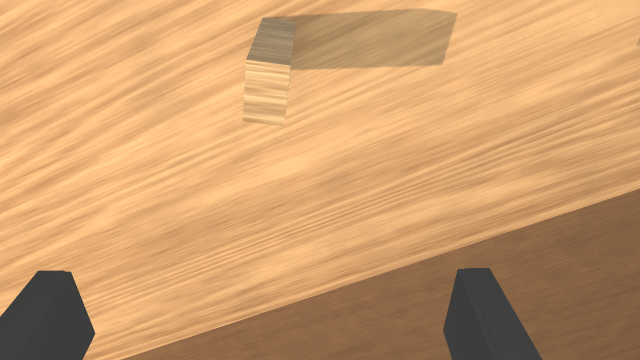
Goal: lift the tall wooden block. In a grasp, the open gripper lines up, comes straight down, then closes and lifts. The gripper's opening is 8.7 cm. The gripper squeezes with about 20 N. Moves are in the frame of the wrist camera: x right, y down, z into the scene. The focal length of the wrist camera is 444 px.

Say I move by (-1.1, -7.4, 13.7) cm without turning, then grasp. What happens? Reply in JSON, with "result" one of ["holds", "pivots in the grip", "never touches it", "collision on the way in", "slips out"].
{"result": "holds"}
